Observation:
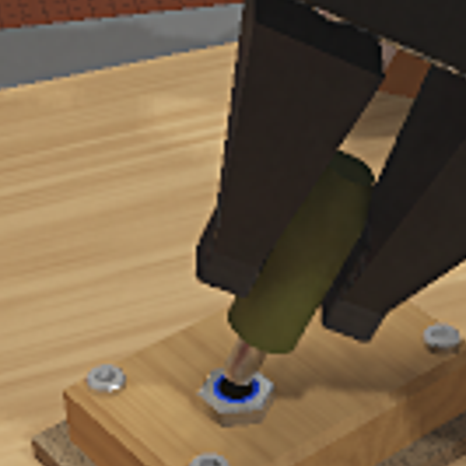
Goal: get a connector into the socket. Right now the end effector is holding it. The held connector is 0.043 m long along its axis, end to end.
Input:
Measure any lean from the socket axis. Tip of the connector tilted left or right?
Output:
Left
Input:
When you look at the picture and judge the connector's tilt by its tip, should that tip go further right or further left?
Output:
The tip should go further right.
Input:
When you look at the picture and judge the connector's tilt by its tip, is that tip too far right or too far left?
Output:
The tip is too far left.
